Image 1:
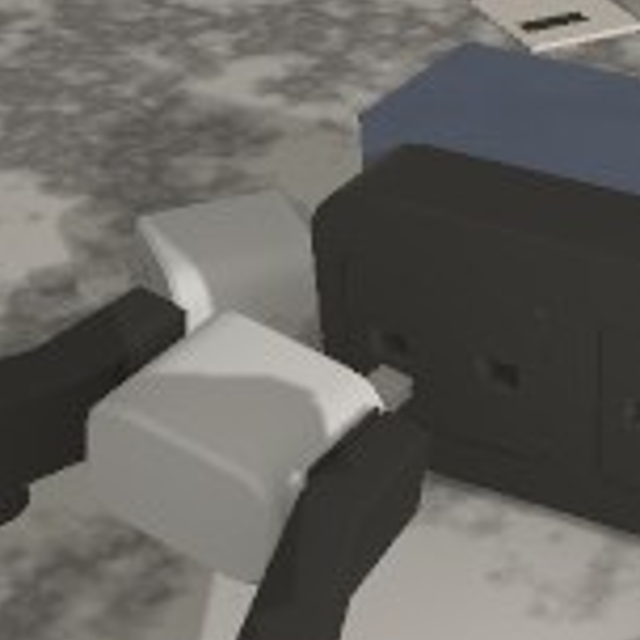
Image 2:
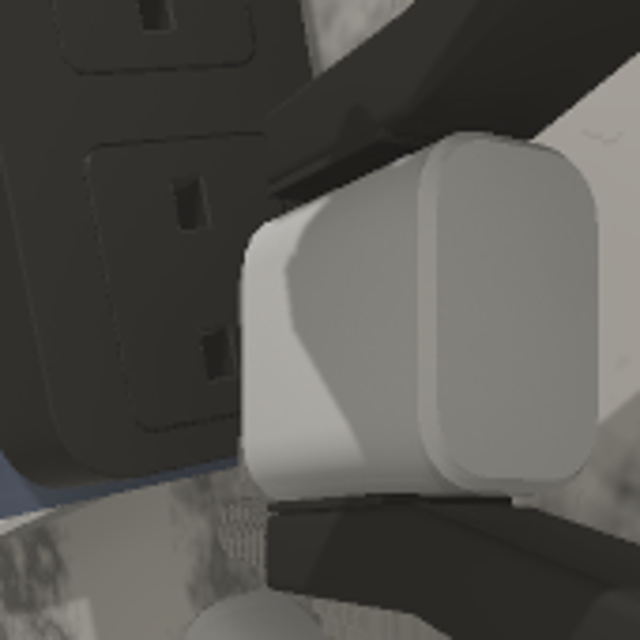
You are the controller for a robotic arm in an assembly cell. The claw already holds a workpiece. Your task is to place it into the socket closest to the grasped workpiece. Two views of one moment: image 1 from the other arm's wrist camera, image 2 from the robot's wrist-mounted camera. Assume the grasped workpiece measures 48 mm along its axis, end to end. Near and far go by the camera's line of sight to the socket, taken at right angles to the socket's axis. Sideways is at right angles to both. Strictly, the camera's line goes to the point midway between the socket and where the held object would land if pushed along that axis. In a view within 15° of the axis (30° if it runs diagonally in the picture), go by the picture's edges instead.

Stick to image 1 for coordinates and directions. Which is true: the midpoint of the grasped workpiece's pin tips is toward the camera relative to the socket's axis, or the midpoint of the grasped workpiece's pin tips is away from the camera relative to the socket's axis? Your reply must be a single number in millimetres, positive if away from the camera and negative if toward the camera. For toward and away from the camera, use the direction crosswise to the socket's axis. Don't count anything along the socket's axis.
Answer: 10
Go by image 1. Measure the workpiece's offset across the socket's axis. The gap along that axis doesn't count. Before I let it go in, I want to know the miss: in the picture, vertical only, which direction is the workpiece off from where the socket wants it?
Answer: Up
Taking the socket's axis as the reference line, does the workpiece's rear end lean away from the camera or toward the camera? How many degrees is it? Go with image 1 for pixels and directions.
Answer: 0°
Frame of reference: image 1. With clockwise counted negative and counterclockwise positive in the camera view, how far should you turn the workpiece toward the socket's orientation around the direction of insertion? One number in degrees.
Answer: +13°
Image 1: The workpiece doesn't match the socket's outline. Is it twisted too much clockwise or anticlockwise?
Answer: clockwise
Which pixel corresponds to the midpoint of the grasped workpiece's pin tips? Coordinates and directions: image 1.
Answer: (344, 352)
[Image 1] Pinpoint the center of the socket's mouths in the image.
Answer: (444, 359)
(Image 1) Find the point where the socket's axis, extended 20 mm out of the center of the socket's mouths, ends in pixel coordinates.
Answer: (383, 417)
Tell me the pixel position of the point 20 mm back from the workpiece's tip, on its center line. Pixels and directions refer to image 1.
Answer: (279, 409)
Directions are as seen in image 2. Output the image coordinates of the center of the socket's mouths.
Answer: (205, 278)
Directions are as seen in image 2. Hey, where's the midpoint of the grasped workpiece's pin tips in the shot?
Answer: (249, 382)
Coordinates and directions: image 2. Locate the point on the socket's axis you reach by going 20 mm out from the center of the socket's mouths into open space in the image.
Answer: (289, 242)
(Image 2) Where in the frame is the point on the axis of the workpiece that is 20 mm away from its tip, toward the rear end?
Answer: (342, 358)
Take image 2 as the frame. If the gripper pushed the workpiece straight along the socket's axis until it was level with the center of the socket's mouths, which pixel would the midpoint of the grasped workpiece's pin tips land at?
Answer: (222, 389)
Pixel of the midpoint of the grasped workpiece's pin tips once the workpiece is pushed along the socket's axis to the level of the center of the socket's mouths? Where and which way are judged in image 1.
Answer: (365, 334)
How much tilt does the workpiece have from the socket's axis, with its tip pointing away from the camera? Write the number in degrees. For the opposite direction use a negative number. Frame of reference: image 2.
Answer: 0
